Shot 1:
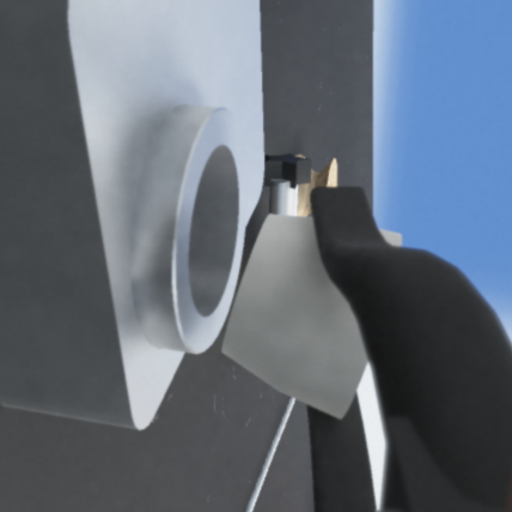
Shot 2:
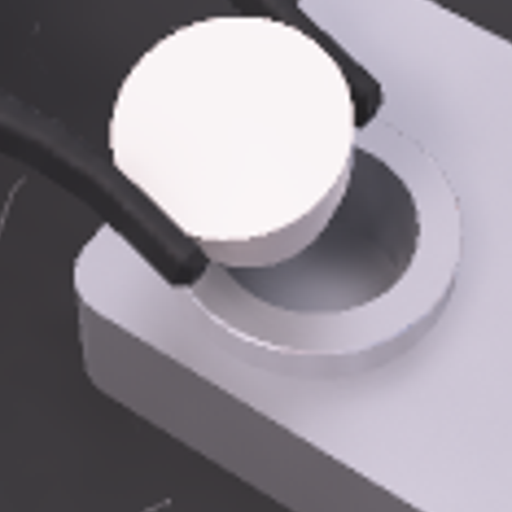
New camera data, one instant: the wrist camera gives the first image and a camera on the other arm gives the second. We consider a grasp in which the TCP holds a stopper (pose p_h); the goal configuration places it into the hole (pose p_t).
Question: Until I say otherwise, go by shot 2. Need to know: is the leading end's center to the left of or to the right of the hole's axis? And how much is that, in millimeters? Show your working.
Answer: Leading end at (252, 186), hole at (314, 223)
Gap along the axis ≈ 8.1 mm
Pushed straight in, it lands at (250, 215)
Its miss has a component of 64.5 px to the left
Scale that way ≈ 6.43 px/mm
Offset = 64.5 / 6.43 = 10.0 mm
Final answer: 10.0 mm left
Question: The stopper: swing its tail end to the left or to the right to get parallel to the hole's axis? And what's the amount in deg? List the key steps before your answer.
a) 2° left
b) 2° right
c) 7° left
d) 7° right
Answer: Leading end at (252, 186)
20 mm back along its center line: (234, 134)
If it were straight, that would be at (255, 107)
The difference has a component of 18.6 px to the left
At about 7.02 px/mm, that's 18.6 / 7.02 = 2.6 mm
Its tail end leans asin(2.6 / 20) = 7° that way, so its leading end points to the right
Final answer: d
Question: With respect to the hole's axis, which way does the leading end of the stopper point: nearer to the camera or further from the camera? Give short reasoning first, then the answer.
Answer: Leading end at (252, 186)
20 mm back along its center line: (234, 134)
If it were straight, that would be at (255, 107)
The difference has a component of 24.8 px nearer to the camera
At about 5.65 px/mm, that's 24.8 / 5.65 = 4.4 mm
Its tail end leans asin(4.4 / 20) = 13° that way, so its leading end points further from the camera
Final answer: further
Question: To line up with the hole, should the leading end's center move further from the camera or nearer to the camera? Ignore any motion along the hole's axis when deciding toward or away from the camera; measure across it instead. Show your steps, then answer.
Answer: Shot 2: leading end at (252, 186), hole at (314, 223)
Shot 1: leading end at (246, 283), hole at (216, 231)
Let g be the gap along the axis, d the offset away from shot 2's camera, and s the offset to the right in shot 2
s ≈ -10.0 mm
In shot 2 it looks 4.7 mm out along the axis: 0.55 g + 0.84 d + 0.03 s = 4.7
In shot 1 it looks 6.4 mm out along the axis: 0.96 g - 0.24 d + 0.12 s = 6.4
Solving: g = 8.1 mm, d = 0.7 mm
Final answer: nearer
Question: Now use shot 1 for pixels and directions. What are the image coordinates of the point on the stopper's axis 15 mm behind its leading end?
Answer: (325, 310)
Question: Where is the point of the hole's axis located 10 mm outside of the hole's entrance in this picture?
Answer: (267, 236)
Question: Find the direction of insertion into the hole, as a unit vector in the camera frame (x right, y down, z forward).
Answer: [-0.97, -0.10, 0.23]
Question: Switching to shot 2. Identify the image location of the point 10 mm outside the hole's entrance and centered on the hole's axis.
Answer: (318, 187)
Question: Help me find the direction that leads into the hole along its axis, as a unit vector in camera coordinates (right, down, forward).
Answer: [0.00, 0.49, 0.87]
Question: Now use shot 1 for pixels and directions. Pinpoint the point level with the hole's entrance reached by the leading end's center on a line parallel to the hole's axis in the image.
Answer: (203, 277)
